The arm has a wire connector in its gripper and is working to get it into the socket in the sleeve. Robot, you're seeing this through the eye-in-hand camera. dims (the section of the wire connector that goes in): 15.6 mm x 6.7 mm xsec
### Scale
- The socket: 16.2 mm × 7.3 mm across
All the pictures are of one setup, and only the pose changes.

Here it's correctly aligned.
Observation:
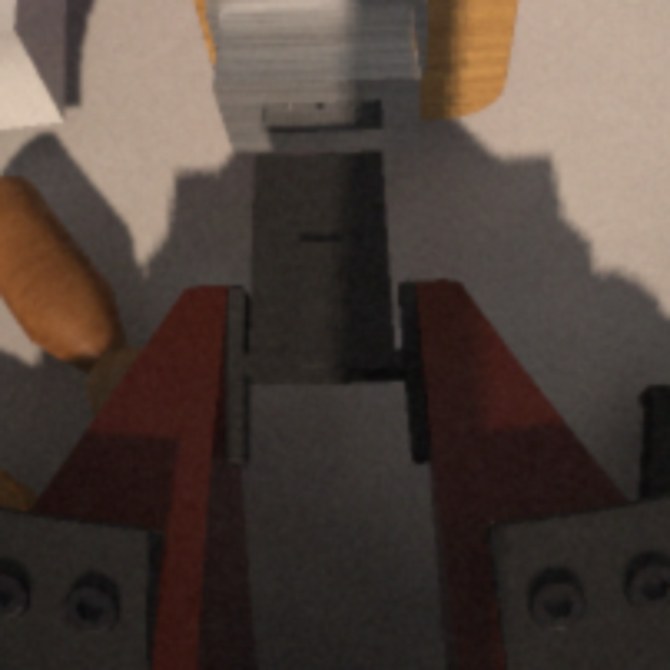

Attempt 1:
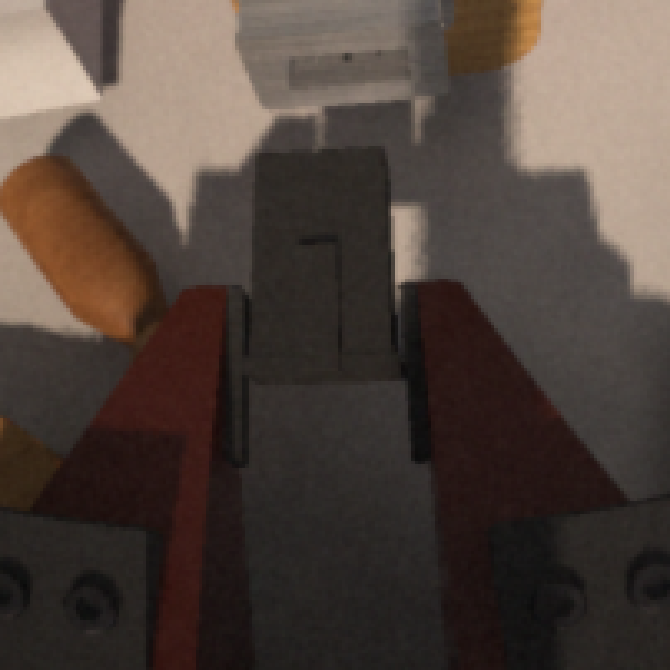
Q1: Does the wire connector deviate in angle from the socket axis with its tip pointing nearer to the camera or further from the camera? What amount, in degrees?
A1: 4° nearer
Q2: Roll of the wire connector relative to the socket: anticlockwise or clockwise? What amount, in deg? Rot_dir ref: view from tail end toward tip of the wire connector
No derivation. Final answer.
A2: 1° anticlockwise
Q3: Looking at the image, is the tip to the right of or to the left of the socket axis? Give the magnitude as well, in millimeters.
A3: 3.1 mm left
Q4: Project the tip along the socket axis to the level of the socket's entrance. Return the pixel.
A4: [322, 84]

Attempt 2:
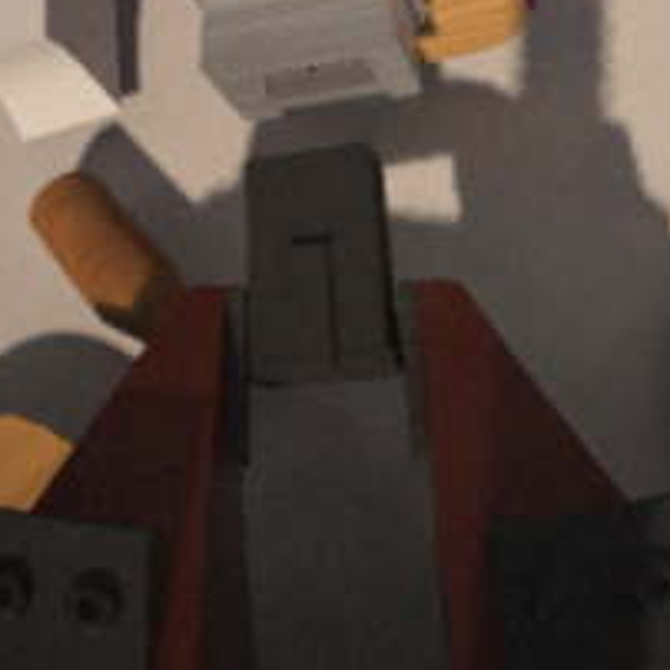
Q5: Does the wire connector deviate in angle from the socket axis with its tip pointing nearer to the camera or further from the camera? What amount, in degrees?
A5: 0°
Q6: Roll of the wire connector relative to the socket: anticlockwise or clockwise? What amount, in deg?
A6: 0°
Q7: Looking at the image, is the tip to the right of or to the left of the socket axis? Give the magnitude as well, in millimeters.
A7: 0.1 mm left
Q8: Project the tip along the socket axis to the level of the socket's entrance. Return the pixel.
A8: [312, 80]

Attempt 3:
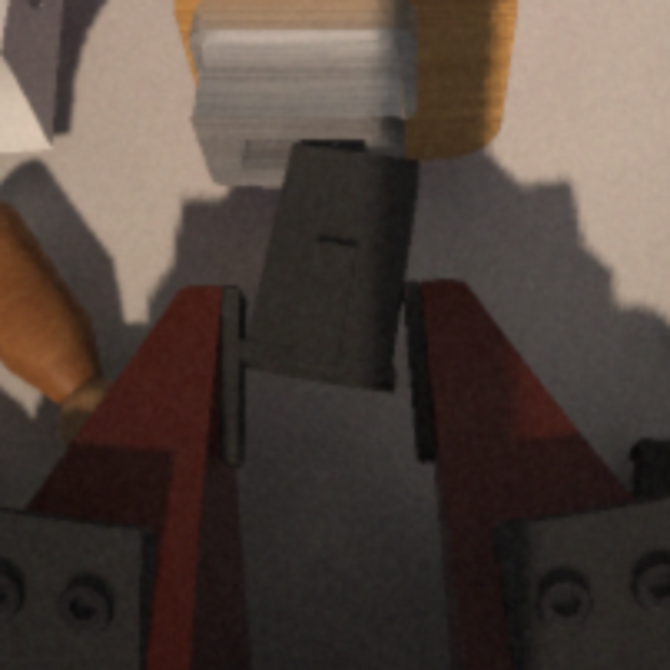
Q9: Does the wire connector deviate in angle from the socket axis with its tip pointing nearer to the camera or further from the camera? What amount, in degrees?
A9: 7° nearer
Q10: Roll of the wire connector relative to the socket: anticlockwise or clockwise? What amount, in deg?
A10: 0°
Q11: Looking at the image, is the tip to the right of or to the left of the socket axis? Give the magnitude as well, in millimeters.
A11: 6.9 mm right
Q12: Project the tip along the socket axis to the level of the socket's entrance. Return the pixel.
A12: [357, 150]
